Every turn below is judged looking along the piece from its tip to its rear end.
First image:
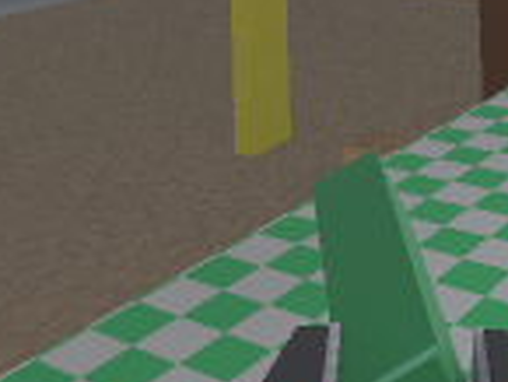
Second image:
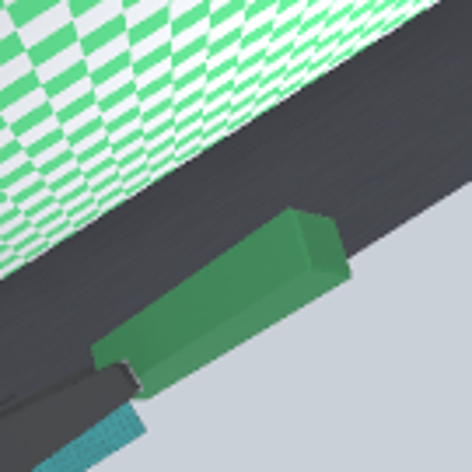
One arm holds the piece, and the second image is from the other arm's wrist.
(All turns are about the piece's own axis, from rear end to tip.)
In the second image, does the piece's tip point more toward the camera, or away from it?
toward
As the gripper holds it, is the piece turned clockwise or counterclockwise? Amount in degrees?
clockwise, 28°
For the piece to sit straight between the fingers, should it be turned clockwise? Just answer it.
no
